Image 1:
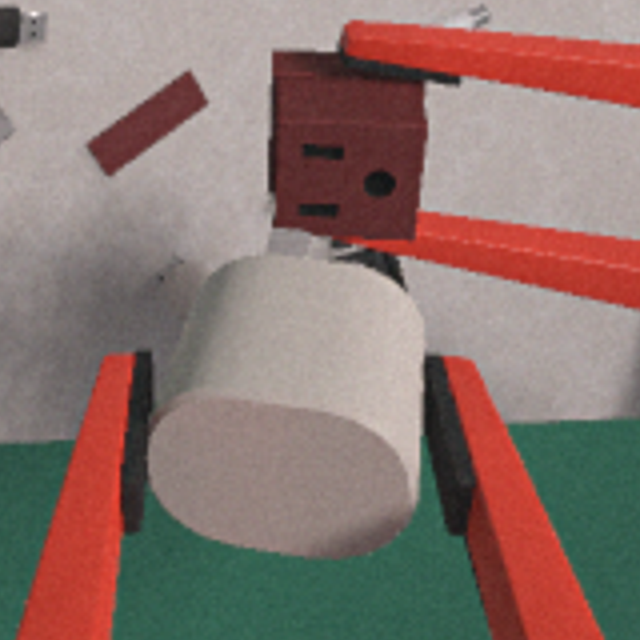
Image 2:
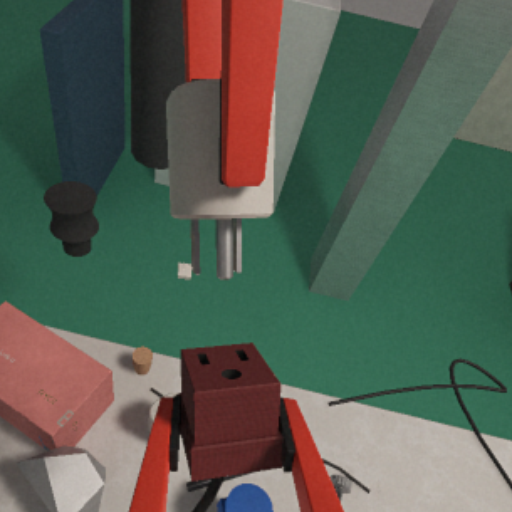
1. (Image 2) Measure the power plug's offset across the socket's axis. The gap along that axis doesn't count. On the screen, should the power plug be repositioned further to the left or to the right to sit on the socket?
It should be repositioned further to the right.
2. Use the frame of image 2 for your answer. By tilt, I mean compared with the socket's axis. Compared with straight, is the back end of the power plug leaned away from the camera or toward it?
Away from the camera
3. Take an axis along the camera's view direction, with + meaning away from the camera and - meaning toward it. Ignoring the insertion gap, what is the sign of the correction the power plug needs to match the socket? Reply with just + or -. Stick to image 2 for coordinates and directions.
-
